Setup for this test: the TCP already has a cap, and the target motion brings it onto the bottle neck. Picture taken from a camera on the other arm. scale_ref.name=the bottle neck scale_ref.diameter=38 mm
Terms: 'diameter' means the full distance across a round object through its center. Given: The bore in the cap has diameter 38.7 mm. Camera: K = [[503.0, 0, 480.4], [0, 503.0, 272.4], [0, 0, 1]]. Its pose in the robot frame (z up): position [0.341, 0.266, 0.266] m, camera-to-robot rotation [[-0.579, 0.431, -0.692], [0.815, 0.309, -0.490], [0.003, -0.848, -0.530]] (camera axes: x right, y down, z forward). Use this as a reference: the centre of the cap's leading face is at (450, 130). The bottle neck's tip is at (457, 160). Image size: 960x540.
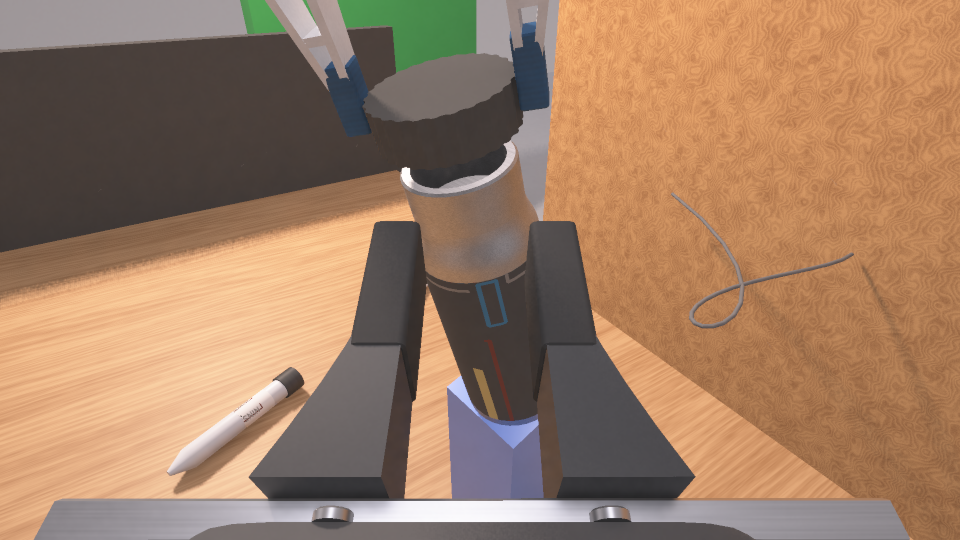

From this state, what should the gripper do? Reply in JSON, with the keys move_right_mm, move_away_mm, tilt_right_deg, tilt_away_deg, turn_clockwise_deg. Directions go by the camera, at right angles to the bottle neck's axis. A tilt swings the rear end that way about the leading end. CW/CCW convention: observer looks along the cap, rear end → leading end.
{"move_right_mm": -0.1, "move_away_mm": 0.1, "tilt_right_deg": 0, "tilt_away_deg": 0, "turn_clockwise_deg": 0}

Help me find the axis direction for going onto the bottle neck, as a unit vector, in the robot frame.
[-0.25, 0.07, -0.97]
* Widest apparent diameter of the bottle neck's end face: 116 px
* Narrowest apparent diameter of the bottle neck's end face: 56 px
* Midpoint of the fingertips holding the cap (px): (446, 116)
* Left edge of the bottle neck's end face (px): (401, 175)
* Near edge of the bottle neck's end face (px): (465, 190)
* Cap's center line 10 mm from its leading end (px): (442, 98)
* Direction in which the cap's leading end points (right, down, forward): [0.20, 0.73, 0.65]
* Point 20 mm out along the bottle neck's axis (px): (442, 99)
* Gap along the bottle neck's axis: 10 mm
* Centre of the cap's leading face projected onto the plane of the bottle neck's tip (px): (458, 160)
